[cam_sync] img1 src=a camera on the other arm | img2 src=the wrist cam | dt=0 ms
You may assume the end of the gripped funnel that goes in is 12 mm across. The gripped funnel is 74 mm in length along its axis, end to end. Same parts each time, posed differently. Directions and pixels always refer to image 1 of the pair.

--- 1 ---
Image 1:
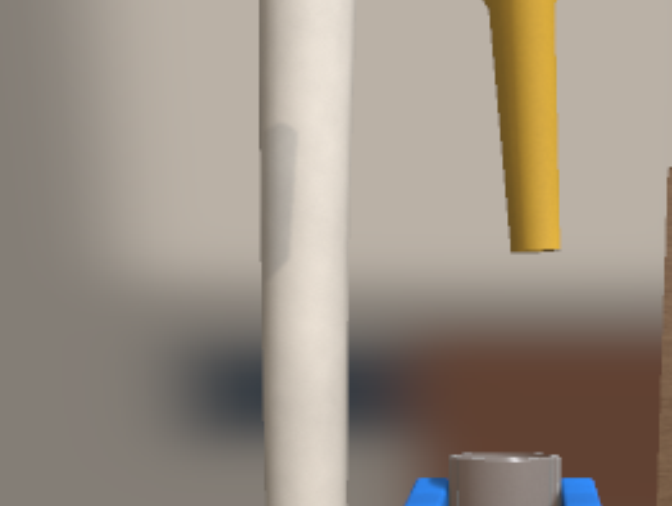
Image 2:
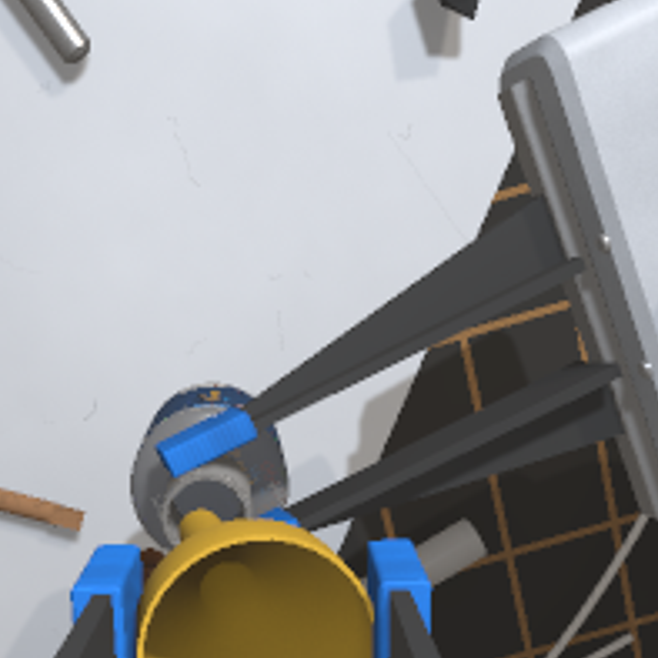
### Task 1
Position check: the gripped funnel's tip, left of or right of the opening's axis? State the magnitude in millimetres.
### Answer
6.1 mm right

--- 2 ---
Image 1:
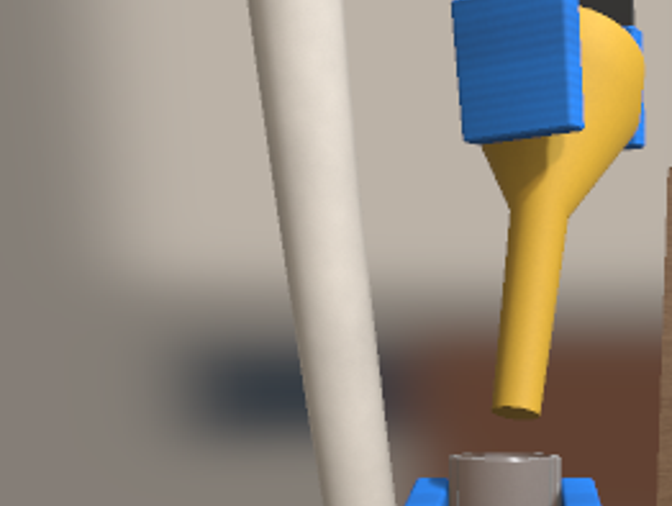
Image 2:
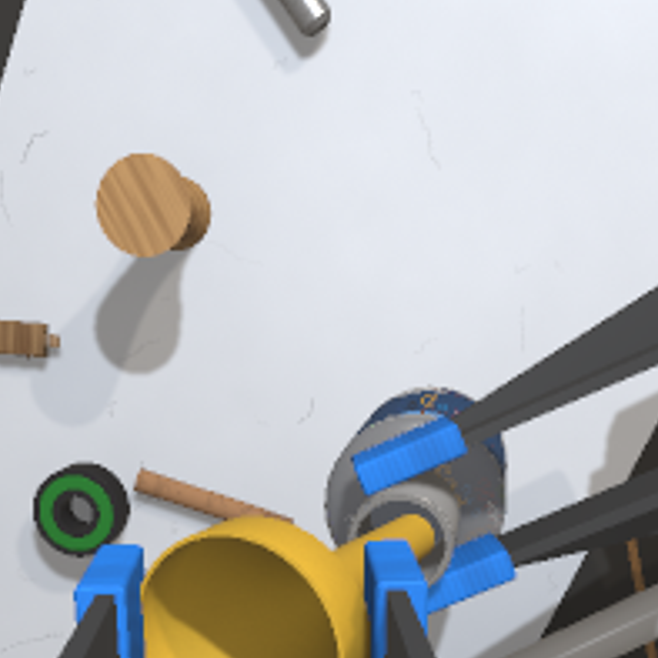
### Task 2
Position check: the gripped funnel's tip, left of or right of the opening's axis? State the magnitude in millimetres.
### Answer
2.2 mm right

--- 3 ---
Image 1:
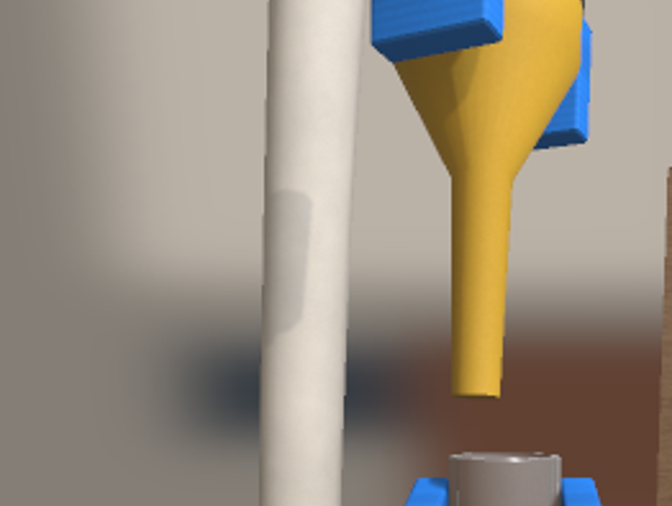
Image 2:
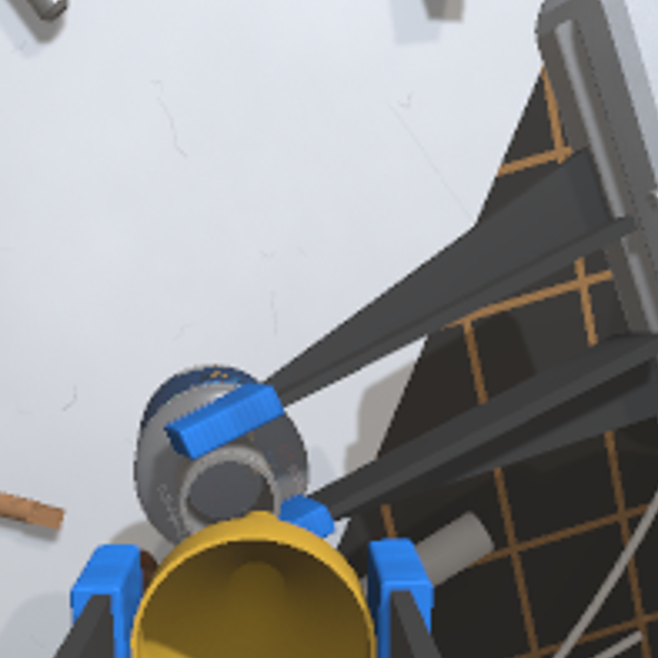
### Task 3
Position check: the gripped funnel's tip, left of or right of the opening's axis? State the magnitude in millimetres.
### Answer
5.8 mm left
